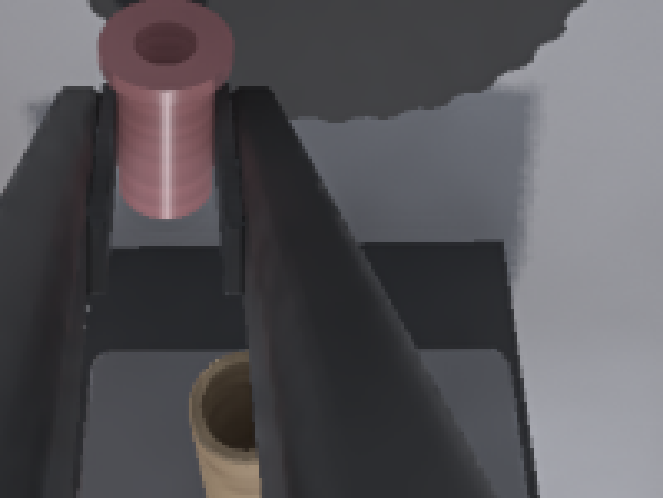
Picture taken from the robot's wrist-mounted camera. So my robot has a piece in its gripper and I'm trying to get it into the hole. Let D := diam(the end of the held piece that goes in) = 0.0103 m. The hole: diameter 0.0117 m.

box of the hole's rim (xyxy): [201, 361, 292, 450]
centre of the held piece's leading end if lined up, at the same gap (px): [217, 215]
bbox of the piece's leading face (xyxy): [119, 148, 212, 218]
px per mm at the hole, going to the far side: 7.7
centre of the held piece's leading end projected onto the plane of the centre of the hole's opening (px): [202, 372]
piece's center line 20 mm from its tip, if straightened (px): [143, 67]
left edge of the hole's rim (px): [201, 413]
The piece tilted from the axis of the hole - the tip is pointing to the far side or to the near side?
near side
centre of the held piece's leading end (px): [165, 182]
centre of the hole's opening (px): [246, 405]
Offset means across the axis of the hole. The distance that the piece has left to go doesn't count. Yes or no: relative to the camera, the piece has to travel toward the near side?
Yes
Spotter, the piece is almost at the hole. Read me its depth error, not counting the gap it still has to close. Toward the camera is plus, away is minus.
-5.3 mm
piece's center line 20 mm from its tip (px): [165, 44]
